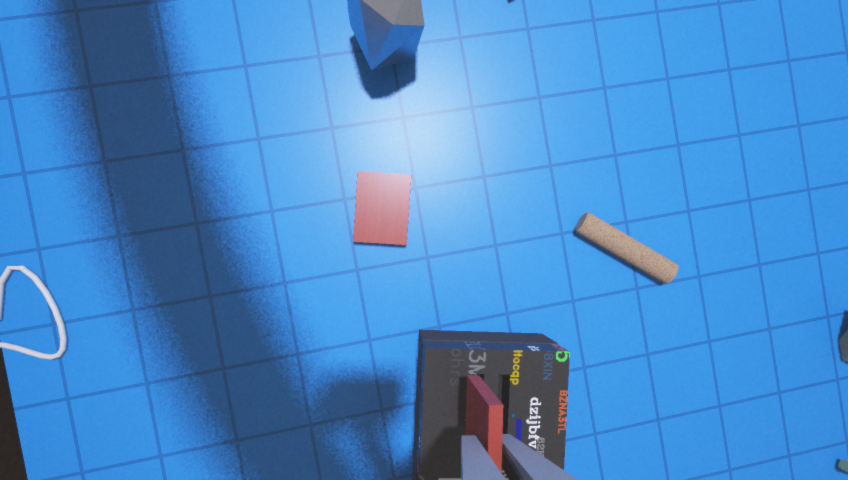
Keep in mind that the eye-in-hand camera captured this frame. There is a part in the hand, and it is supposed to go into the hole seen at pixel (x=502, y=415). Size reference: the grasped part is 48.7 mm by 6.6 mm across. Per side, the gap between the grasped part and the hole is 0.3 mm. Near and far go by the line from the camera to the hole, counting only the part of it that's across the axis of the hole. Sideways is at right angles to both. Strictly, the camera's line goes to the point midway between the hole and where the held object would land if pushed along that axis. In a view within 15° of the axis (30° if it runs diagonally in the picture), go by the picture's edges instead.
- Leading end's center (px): (471, 420)
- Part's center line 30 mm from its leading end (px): (489, 451)
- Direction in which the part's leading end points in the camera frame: [-0.14, 0.00, 0.99]

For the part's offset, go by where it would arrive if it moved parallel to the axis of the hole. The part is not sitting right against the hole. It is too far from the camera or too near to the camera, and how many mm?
Too near to the camera, by 18.1 mm.

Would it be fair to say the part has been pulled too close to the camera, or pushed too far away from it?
pulled
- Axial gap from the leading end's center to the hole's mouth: 20.7 mm
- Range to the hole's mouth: 24.9 cm
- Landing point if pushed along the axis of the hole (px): (464, 403)
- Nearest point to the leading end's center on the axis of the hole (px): (513, 432)

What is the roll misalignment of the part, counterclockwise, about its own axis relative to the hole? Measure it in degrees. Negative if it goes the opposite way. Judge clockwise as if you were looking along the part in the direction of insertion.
1

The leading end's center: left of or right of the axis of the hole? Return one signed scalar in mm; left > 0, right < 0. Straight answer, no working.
16.7

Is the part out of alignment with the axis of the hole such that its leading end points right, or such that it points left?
Left
